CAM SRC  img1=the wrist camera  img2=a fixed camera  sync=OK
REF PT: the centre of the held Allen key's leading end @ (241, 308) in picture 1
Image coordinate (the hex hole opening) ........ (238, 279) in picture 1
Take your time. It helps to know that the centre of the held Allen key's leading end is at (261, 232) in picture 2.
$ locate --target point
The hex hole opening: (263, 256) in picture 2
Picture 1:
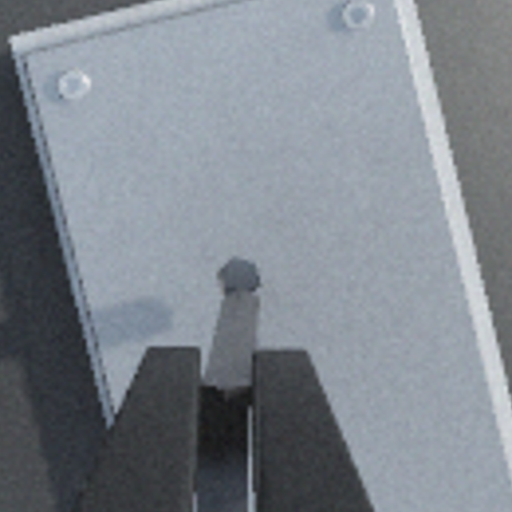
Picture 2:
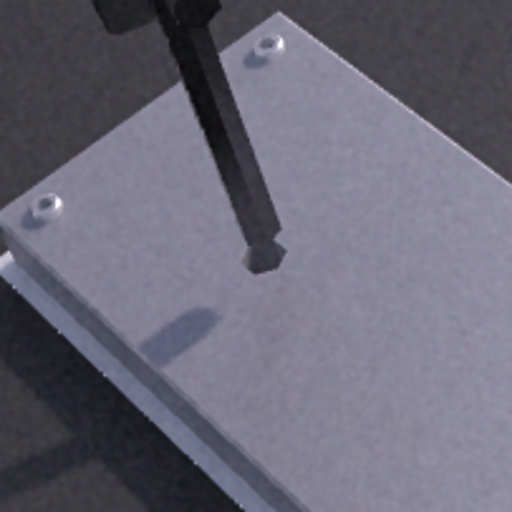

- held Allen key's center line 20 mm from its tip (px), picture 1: (235, 344)
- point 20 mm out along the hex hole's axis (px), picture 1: (232, 310)
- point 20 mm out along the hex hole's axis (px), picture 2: (218, 138)
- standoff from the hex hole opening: 6.2 mm
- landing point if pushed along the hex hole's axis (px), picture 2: (274, 267)
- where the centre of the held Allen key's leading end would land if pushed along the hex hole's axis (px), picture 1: (242, 298)

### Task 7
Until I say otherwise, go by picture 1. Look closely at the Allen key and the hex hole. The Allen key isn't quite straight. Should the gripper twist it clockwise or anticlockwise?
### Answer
anticlockwise

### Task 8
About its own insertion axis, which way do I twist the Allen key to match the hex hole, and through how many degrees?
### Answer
Counterclockwise, through 15 degrees.

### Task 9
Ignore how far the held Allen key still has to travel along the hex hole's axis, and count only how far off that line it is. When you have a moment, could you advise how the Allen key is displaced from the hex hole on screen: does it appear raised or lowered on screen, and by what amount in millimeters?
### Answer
Lowered, 2.4 mm
